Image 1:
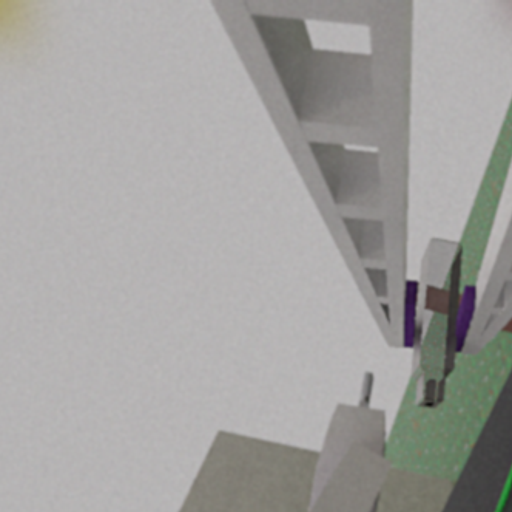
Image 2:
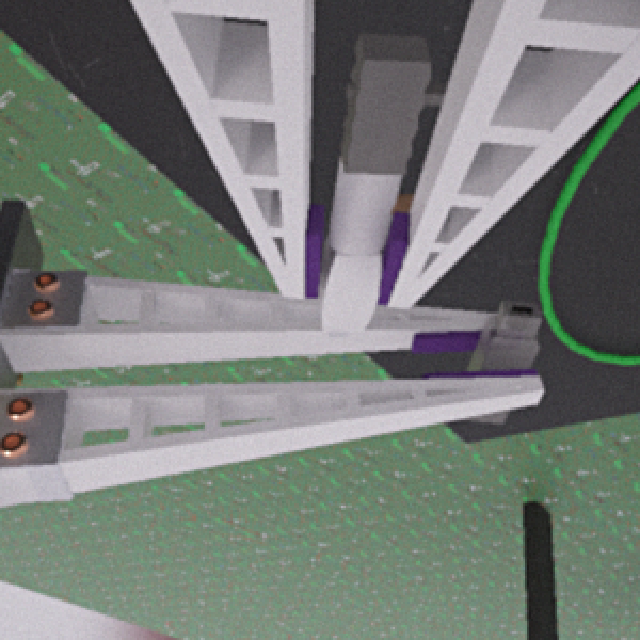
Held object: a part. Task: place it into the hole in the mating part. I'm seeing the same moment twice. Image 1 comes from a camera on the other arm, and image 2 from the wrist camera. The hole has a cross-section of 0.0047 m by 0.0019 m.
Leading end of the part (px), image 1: (369,375)
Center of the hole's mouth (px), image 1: (429,404)
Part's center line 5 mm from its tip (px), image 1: (363,409)
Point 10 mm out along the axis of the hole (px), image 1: (425,448)
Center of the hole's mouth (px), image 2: (522,309)
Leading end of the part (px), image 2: (337,334)
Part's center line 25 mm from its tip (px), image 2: (355,244)
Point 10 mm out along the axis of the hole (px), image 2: (536,276)
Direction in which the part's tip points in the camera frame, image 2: [-0.10, 0.57, 0.81]
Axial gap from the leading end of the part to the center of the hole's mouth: 0.0064 m
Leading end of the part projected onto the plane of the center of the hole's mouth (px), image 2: (335,354)
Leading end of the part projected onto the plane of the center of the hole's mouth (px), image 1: (374,333)
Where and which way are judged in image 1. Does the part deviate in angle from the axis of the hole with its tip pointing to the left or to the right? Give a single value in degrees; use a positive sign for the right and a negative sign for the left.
+4
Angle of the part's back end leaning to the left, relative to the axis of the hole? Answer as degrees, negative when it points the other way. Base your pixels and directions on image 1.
+4
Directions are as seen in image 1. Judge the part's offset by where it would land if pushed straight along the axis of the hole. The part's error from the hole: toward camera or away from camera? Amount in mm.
Toward camera, 41.0 mm.
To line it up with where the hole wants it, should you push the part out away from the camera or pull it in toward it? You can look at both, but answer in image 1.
Push out
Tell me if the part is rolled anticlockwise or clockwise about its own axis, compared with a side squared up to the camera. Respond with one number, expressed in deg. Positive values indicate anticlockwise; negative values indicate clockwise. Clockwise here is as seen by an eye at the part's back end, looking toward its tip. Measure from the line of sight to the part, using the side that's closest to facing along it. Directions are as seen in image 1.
+5
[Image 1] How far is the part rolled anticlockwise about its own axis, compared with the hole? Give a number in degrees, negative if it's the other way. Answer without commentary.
+9
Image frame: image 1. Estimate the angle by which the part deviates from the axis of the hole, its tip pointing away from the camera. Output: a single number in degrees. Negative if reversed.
-2
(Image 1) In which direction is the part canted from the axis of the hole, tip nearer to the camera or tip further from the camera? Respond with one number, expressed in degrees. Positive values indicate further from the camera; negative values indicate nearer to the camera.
-2
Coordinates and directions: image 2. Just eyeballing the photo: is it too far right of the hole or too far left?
It's too far left.
